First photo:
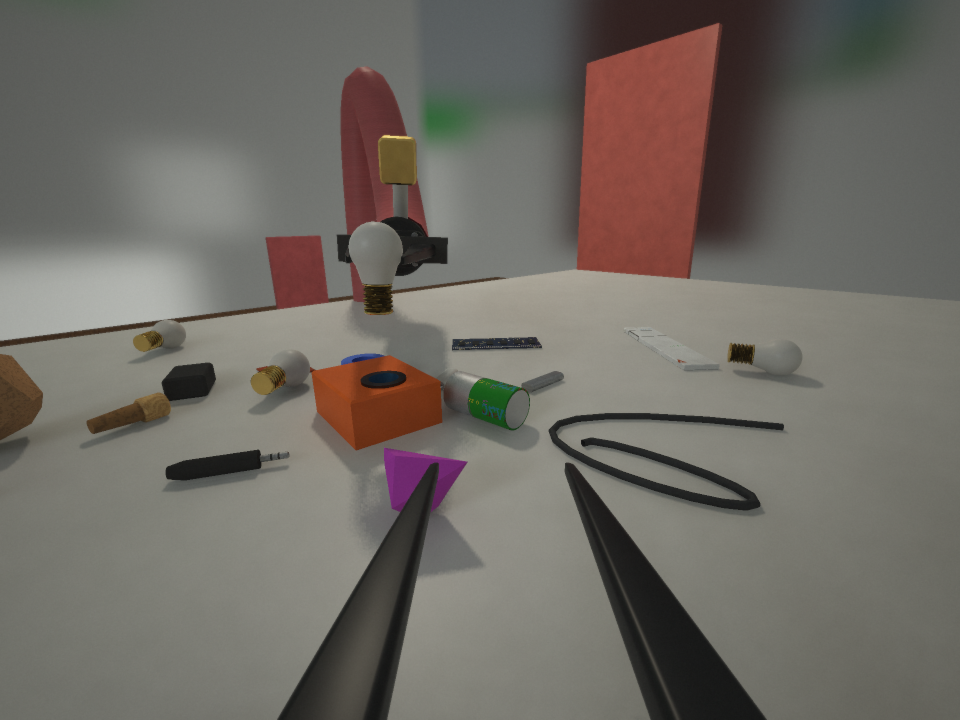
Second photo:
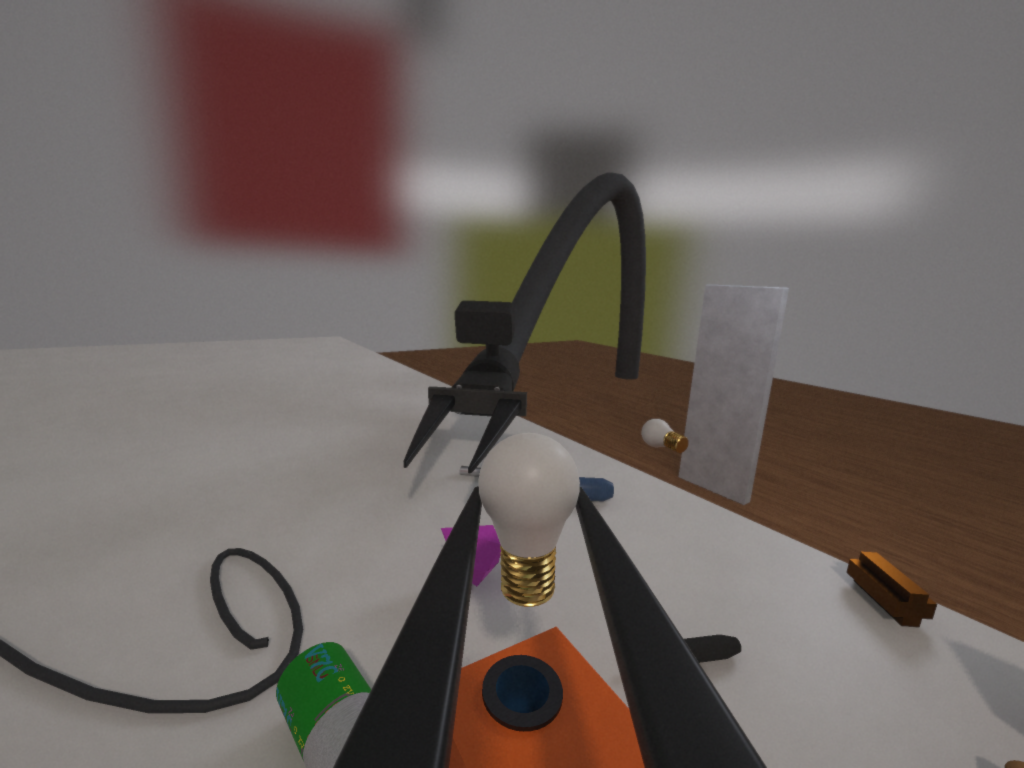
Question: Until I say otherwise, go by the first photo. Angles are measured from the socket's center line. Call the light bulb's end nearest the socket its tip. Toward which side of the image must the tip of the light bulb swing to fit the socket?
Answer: Right
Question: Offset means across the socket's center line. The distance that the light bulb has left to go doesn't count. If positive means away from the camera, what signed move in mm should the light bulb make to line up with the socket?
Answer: -1.7 mm
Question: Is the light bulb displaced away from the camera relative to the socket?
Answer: Yes
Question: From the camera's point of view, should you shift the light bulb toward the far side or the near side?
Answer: The near side
